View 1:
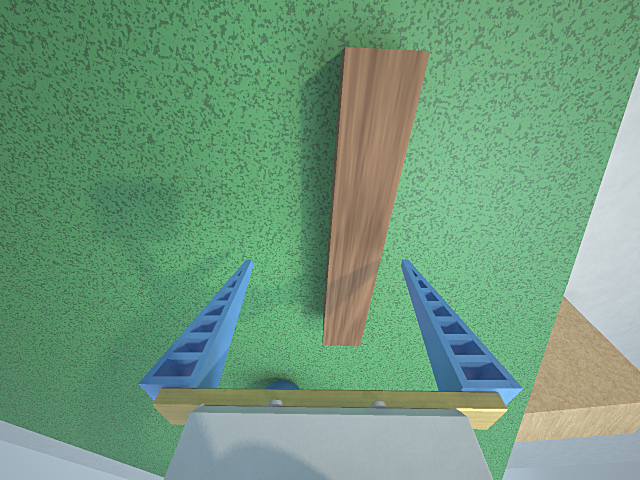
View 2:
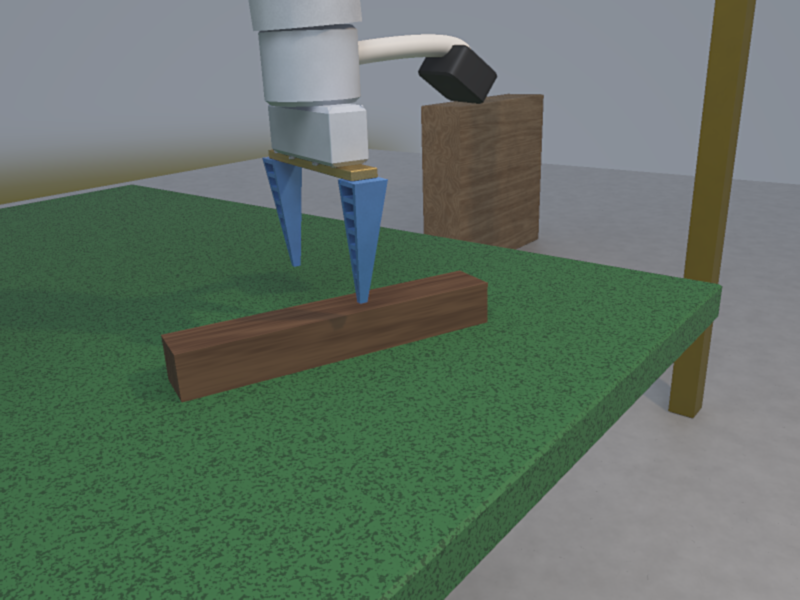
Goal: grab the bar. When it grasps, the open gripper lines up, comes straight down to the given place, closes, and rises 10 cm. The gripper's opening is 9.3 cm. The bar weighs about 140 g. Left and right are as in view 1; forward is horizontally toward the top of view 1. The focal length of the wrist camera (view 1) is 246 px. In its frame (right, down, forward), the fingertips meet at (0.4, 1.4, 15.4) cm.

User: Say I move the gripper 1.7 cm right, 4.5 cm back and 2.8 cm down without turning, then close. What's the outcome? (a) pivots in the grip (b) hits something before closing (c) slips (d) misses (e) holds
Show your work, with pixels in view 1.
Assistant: Open fingertips: (289, 281) and (402, 281)
Their height above the table: 1.3 cm
Way in: clear.
The fingers overlap it by 1.7 cm from their tips.
Width at the pads: 3.4 cm
Once gripped, the pads press on it head-on.
Weight: about 140 g
Center of mass: (353, 241), 4.2 cm horizontally from the middle of where it's gripped
The pads can hold that.
Answer: e
